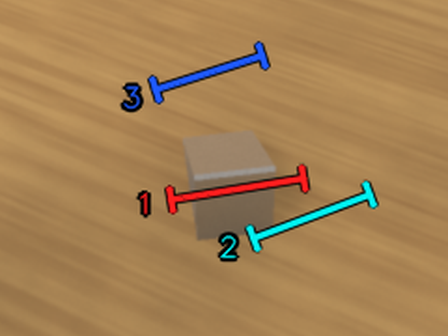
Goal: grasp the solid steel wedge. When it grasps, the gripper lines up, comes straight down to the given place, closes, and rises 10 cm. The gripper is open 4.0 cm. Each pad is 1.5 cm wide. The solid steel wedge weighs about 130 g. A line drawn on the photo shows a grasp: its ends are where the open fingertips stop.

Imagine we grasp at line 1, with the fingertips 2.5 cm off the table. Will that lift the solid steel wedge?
Yes.
